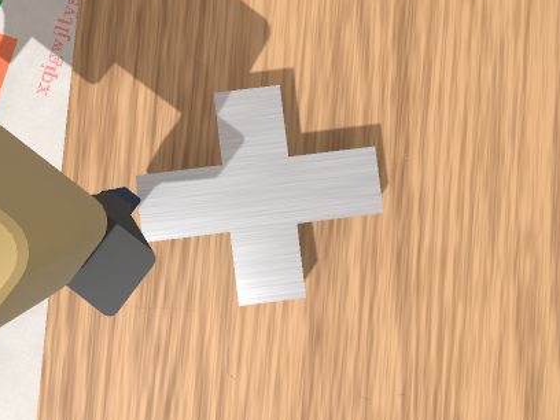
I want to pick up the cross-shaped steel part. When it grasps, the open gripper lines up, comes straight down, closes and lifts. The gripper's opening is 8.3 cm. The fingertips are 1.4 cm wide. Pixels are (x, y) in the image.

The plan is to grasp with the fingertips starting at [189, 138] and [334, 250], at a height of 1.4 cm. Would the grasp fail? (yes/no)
no
